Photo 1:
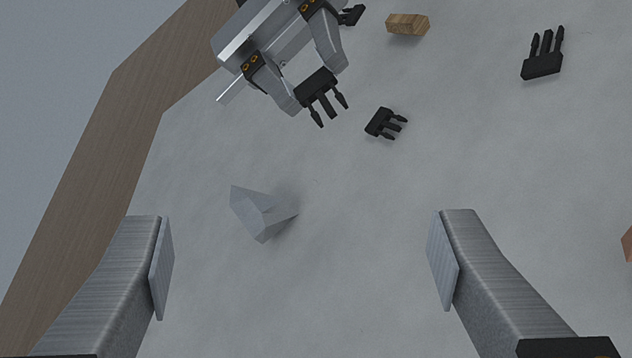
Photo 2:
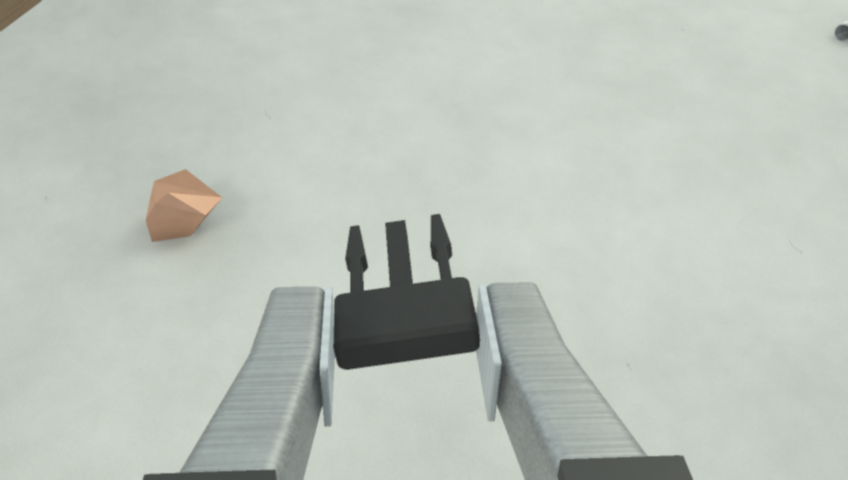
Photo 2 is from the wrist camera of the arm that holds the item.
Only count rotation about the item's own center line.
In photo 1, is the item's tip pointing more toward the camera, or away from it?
toward
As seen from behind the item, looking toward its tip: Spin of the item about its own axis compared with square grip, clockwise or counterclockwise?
counterclockwise
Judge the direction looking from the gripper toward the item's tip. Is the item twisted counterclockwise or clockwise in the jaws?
counterclockwise
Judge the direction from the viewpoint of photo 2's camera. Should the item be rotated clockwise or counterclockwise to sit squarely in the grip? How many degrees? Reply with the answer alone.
8° clockwise
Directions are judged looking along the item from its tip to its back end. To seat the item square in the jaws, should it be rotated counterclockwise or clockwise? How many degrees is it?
8° counterclockwise
